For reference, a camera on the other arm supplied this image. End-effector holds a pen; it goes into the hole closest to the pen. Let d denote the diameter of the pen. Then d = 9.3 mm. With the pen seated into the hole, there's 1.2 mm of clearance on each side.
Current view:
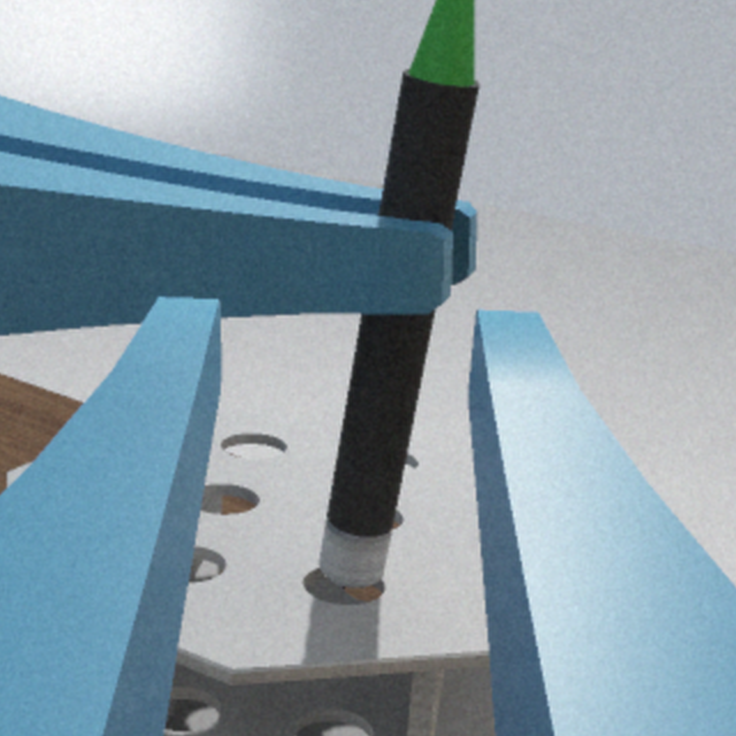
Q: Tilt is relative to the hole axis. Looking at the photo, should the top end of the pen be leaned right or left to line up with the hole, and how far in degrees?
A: Left, 6°
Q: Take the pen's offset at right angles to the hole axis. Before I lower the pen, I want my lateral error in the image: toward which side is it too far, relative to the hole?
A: The right.
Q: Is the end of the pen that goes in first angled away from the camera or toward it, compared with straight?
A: away
